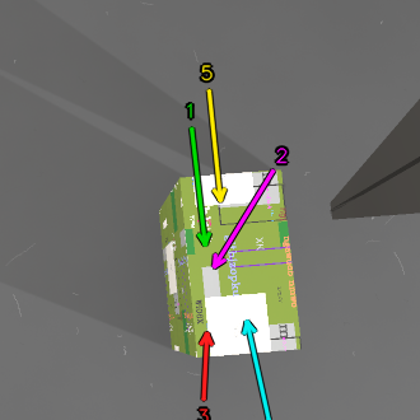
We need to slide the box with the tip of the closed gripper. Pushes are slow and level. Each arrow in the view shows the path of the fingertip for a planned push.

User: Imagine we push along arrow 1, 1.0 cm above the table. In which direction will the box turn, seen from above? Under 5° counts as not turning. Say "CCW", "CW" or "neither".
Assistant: neither

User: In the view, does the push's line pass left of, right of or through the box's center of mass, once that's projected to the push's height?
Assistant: Through it

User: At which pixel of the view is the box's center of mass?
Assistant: (220, 269)

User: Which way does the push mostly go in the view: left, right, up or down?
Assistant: down

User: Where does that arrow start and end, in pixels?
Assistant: From (191, 128) to (205, 244)
